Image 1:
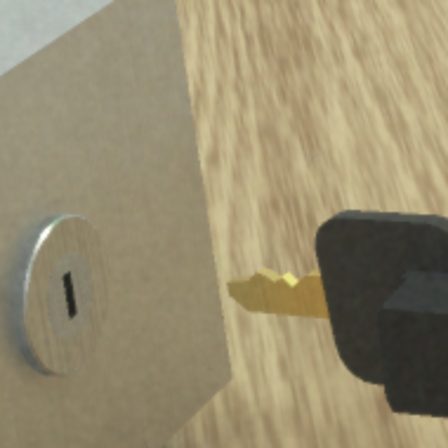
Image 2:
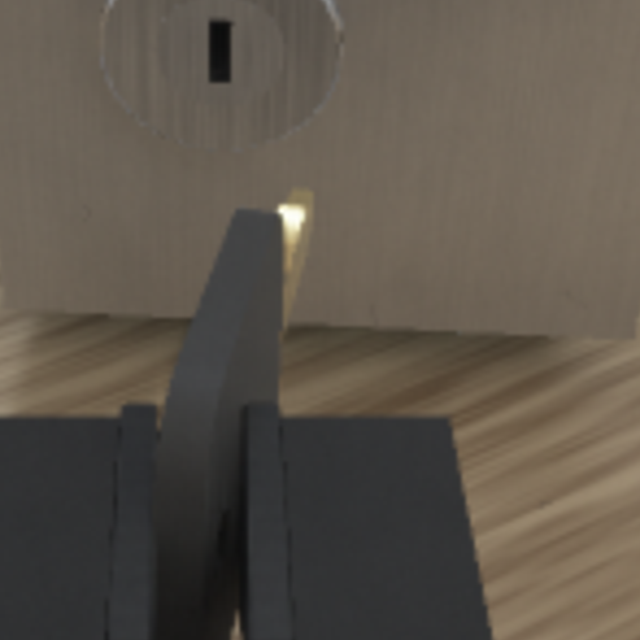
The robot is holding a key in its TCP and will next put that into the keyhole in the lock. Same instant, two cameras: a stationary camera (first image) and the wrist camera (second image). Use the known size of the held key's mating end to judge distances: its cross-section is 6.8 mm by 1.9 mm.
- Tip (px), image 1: (231, 286)
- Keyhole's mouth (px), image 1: (69, 295)
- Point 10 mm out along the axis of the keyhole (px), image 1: (127, 300)
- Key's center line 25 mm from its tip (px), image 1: (368, 298)
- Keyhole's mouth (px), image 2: (219, 51)
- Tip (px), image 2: (303, 200)
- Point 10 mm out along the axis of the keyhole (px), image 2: (213, 107)
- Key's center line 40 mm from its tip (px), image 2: (193, 551)
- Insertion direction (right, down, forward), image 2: [0.07, -0.50, 0.86]
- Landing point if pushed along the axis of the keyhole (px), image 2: (305, 59)
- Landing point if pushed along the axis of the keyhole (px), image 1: (98, 275)
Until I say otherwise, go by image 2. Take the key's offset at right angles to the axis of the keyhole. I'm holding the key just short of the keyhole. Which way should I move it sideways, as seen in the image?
Left.
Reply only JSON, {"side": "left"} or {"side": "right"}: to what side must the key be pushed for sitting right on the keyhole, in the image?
{"side": "left"}
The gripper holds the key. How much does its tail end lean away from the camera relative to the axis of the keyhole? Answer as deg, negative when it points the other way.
-4
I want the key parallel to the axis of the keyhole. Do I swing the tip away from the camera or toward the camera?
Toward
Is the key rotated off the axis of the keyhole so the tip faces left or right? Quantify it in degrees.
Right, 9°
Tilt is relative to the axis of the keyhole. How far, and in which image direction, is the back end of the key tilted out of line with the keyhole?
9° to the left
